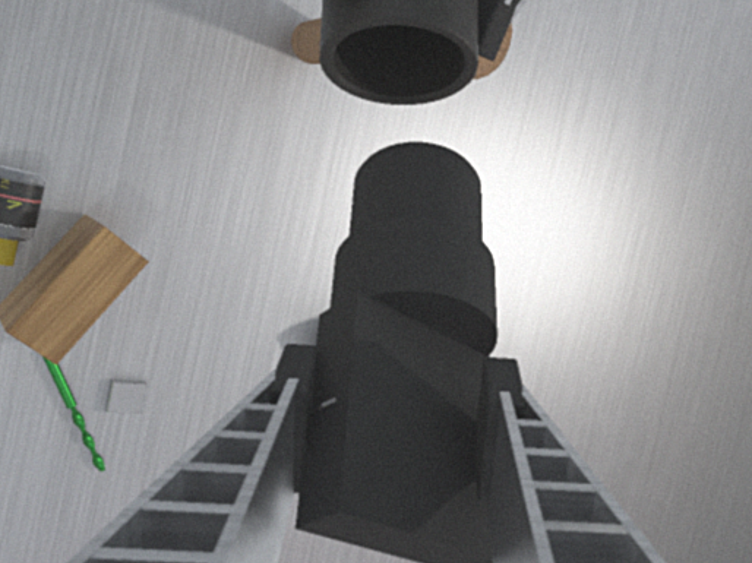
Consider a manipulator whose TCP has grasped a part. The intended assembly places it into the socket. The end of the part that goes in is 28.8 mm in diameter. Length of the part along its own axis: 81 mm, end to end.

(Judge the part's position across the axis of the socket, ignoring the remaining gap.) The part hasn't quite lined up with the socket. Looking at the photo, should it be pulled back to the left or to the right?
It should be pulled back to the left.
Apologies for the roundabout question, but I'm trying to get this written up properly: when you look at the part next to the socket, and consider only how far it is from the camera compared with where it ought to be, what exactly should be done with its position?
Move it closer to the camera
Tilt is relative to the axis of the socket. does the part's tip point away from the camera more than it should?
yes
